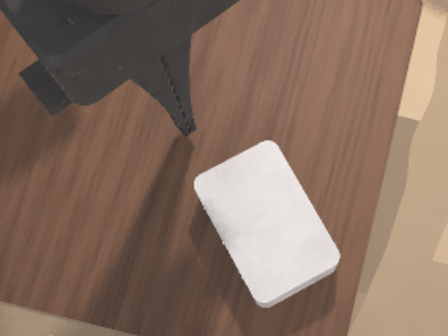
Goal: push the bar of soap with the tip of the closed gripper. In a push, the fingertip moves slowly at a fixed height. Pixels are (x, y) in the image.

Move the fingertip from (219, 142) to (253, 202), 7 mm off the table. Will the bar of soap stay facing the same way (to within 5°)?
Yes
